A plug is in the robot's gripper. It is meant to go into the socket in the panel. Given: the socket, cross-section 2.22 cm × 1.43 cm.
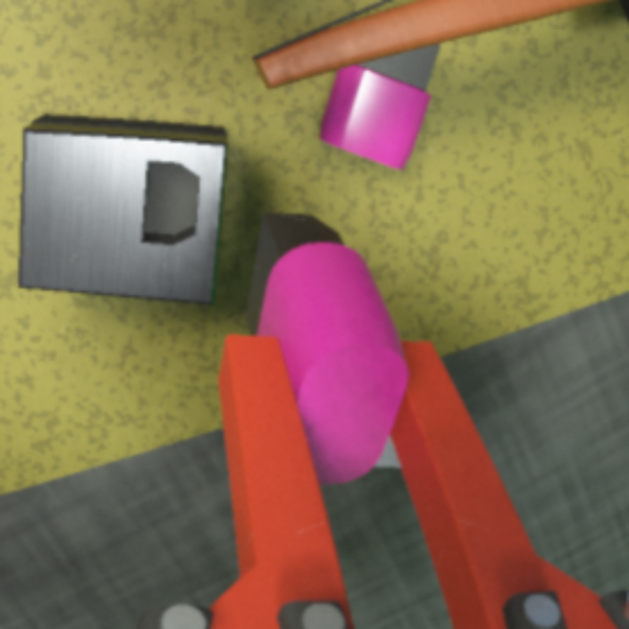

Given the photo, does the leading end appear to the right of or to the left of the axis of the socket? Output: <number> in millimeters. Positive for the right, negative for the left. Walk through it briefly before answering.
Leading end at (292, 267), socket at (171, 203)
Gap along the axis ≈ 85.3 mm
Pushed straight in, it lands at (257, 189)
Its miss has a component of 85.9 px to the right
Scale that way ≈ 3.82 px/mm
Offset = 85.9 / 3.82 = 22.5 mm
Answer: 22.5
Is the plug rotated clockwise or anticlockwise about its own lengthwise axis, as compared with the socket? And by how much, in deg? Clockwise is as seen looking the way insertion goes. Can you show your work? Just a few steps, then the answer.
Across its leading end, its midline runs from (254, 265) to (330, 269)
Matched to the socket, that would run from (254, 266) to (330, 269)
So it's rolled about 0°
Answer: 0 degrees
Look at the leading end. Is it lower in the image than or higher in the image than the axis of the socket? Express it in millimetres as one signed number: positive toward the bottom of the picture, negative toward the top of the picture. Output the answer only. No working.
-5.0
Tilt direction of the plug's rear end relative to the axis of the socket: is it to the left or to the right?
Right
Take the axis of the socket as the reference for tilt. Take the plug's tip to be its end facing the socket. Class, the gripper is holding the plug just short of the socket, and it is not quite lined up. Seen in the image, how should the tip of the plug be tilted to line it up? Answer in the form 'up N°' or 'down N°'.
down 20°
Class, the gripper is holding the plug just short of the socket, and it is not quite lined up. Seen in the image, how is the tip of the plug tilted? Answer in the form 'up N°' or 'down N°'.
up 20°
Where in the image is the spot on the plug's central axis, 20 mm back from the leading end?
(317, 338)
